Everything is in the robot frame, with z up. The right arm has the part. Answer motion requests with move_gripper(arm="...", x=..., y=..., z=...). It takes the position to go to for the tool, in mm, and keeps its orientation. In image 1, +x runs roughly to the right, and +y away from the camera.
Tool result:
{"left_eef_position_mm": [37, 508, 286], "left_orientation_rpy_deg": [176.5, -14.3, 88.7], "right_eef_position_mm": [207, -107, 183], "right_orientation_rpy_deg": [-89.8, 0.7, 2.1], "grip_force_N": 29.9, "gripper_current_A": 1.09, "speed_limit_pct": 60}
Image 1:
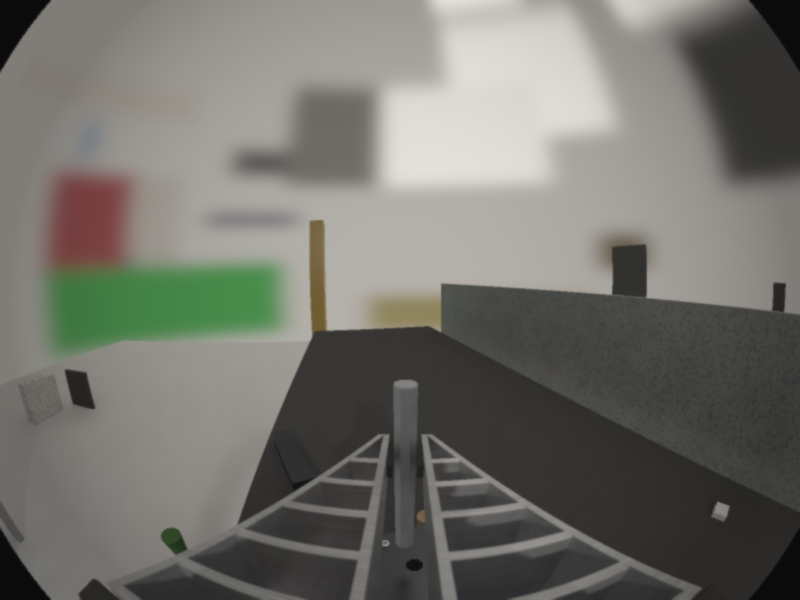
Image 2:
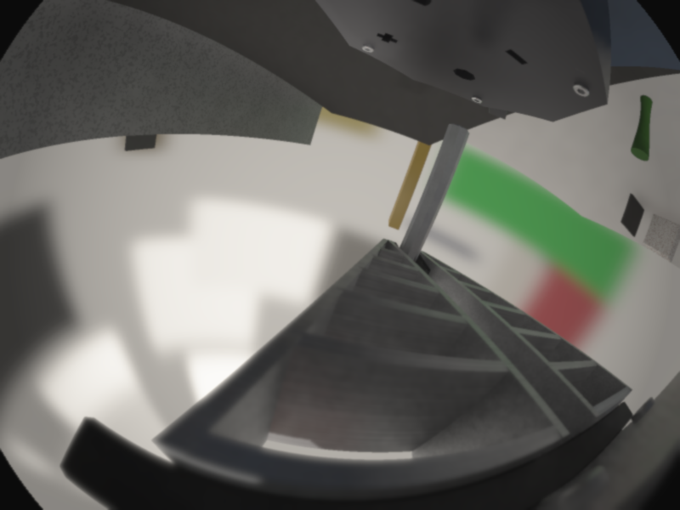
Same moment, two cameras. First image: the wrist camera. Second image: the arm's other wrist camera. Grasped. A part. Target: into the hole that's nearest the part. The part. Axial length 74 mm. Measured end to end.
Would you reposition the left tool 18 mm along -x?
move_gripper(arm="left", x=19, y=508, z=286)
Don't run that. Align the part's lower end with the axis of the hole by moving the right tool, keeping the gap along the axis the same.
move_gripper(arm="right", x=211, y=-107, z=183)
